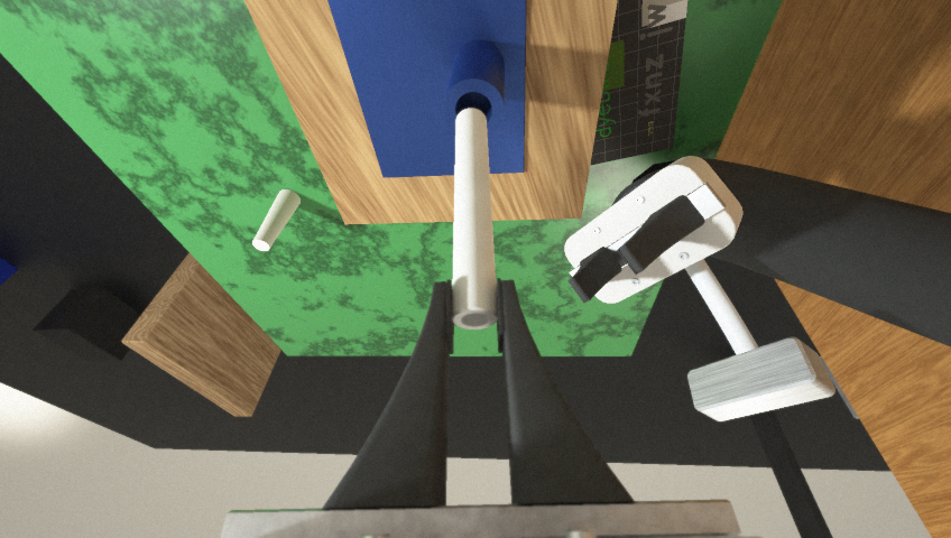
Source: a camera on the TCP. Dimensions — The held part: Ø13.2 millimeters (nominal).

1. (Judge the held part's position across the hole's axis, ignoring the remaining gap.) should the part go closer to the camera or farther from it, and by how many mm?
farther from the camera, 2.3 mm

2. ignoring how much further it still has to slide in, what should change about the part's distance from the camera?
make it farther

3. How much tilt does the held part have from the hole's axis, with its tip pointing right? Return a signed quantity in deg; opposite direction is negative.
-5

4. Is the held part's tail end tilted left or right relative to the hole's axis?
Right

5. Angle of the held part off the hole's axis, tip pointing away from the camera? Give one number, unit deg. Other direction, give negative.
-6

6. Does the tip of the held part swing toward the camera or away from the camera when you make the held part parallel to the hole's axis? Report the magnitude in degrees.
6 degrees away
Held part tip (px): [471, 122]
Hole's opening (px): [473, 110]
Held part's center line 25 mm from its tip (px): [471, 160]
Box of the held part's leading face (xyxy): [455, 108, 486, 135]
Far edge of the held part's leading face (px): [469, 135]
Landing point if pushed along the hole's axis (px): [473, 105]
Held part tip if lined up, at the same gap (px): [471, 127]
